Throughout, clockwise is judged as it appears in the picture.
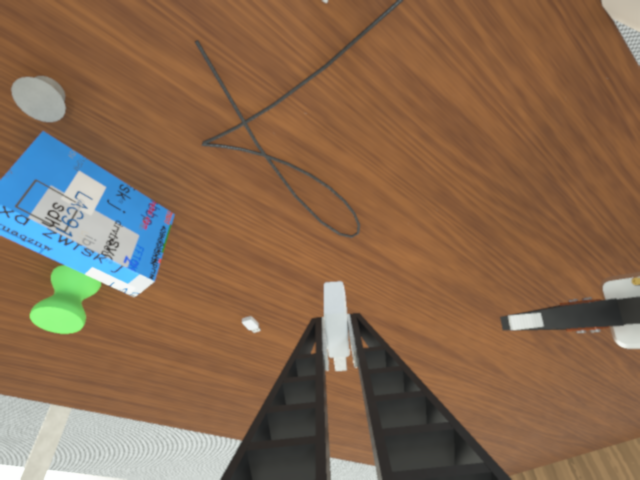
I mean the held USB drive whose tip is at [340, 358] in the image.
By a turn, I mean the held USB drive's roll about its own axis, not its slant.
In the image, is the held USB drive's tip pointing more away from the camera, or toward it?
Away
